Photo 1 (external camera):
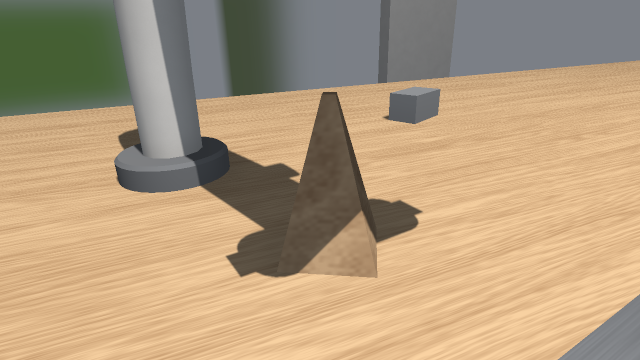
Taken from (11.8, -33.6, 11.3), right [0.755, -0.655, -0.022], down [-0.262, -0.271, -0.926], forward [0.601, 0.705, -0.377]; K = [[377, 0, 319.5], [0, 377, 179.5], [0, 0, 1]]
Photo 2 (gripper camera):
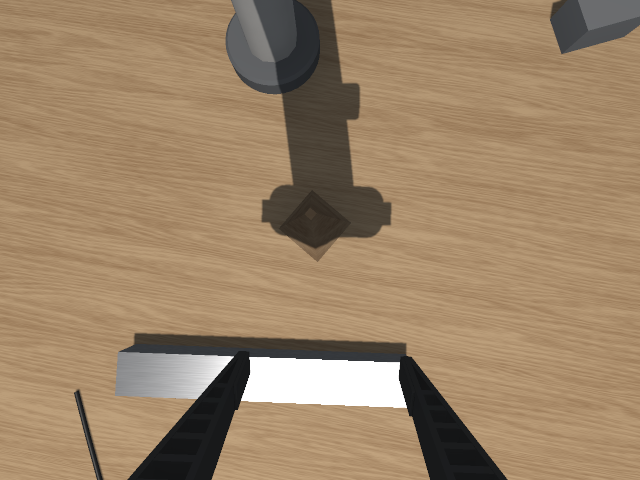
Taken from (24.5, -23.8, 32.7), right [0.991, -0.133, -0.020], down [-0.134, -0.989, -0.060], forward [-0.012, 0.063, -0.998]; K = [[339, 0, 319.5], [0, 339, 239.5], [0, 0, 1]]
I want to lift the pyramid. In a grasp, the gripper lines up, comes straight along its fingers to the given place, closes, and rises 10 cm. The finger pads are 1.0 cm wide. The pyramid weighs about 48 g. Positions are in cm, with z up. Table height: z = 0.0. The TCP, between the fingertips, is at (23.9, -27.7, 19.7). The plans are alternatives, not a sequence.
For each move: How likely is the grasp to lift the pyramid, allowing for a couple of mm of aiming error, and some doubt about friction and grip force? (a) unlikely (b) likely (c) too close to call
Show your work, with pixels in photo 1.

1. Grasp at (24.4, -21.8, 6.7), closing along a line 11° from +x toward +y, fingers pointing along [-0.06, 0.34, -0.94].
Open fingertips: (324, 146) and (390, 120)
Their height above the table: 6.7 cm
Way in: clear.
Between the pads: nothing. They close 0.2 cm to the side of it.
Answer: a

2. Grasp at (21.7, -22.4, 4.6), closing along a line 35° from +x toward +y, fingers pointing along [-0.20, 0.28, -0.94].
Open fingertips: (310, 223) and (339, 170)
Their height above the table: 4.6 cm
Way in: a finger hits the pyramid at (345, 128).
Answer: a

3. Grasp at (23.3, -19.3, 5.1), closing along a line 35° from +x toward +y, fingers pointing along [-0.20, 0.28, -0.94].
Open fingertips: (292, 177) and (321, 142)
Their height above the table: 5.1 cm
Way in: clear.
The fingers overlap it by 3.6 cm from their tips.
Width at the pads: 2.3 cm
Once gripped, the pads press on it about 15° from head-on.
Weight: about 48 g
Center of mass: (330, 208)
The pads can hold that.
Answer: b

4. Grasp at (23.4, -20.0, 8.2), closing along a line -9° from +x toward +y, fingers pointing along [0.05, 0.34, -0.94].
Open fingertips: (264, 104) and (365, 91)
Their height above the table: 8.2 cm
Way in: clear.
The fingers overlap it by 0.4 cm from their tips.
Width at the pads: 1.0 cm
Once gripped, the pads press on it about 20° from head-on.
Weight: about 48 g
Center of mass: (330, 208)
The pads can hold that.
Answer: b
